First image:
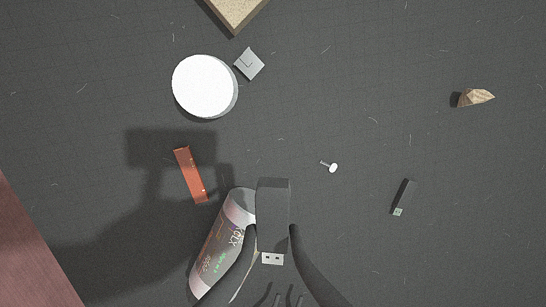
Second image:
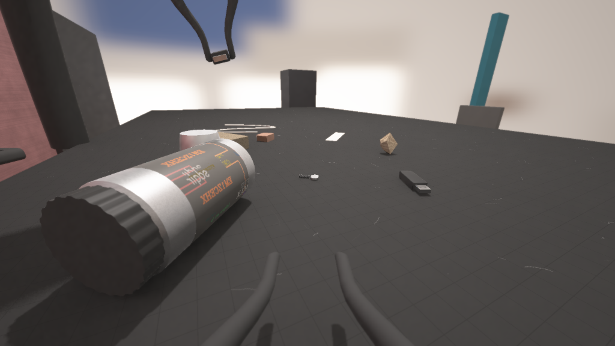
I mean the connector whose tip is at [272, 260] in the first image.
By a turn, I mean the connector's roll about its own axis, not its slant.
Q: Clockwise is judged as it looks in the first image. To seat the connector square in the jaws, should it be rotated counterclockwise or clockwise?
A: counterclockwise
